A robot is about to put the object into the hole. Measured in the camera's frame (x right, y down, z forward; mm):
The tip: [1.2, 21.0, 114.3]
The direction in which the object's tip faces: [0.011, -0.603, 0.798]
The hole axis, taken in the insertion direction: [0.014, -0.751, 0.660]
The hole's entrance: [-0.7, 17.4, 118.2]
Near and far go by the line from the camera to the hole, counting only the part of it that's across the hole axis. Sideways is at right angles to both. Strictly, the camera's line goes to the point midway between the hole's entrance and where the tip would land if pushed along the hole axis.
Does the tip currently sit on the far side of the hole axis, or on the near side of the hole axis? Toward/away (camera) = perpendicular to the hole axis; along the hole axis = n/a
Near side
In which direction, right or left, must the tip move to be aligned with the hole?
Left
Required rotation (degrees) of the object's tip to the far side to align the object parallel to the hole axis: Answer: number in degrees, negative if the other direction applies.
-12
